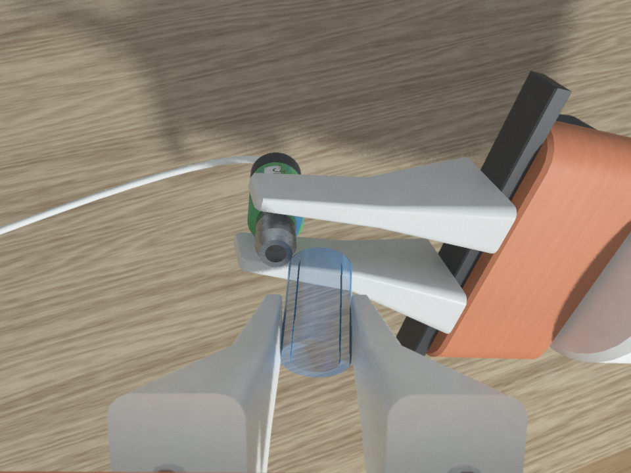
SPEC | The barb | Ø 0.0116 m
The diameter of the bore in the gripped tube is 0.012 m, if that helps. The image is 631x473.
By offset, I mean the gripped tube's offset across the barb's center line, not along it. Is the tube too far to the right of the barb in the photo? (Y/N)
Y

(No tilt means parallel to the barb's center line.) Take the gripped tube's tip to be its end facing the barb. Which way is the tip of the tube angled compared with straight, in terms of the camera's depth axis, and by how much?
Toward the camera, 14°

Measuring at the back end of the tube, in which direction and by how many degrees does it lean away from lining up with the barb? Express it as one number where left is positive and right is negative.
+6°

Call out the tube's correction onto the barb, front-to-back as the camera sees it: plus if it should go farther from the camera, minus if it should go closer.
-4 mm
